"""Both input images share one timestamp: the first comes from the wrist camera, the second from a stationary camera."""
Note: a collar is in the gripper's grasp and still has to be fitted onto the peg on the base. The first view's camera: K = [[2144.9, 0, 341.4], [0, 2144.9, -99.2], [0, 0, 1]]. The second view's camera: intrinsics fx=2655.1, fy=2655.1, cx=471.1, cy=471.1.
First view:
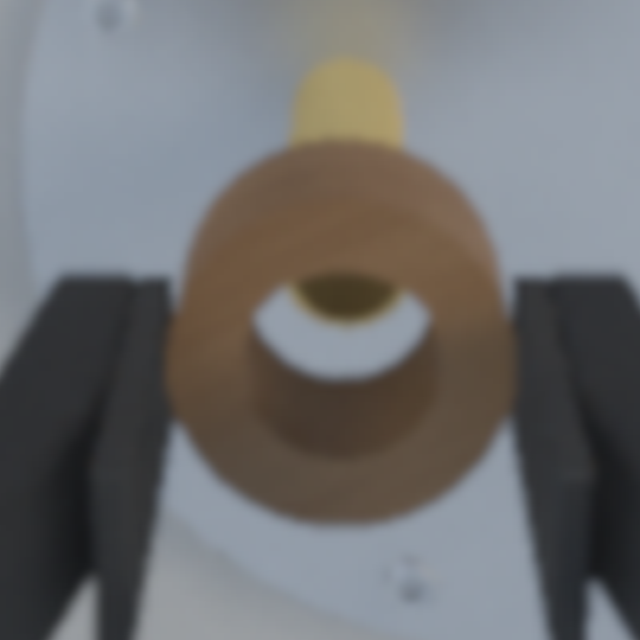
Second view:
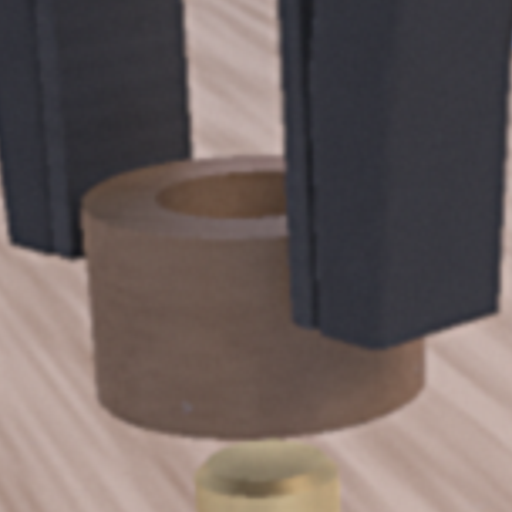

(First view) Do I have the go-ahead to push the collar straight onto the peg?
Yes. It's lined up and straight, so push it straight on.
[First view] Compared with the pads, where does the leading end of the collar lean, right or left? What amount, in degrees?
0°
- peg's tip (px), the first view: (347, 268)
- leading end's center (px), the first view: (341, 289)
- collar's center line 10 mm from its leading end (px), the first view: (341, 336)
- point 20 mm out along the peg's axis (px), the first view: (348, 361)
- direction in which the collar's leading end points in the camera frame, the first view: [0.00, -0.19, 0.98]
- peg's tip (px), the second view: (265, 460)
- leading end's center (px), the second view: (262, 386)
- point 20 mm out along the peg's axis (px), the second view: (253, 220)
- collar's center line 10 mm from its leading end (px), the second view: (255, 267)
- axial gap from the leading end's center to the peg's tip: 6.1 mm
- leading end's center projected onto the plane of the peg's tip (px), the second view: (265, 457)
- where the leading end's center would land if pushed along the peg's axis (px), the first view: (341, 264)
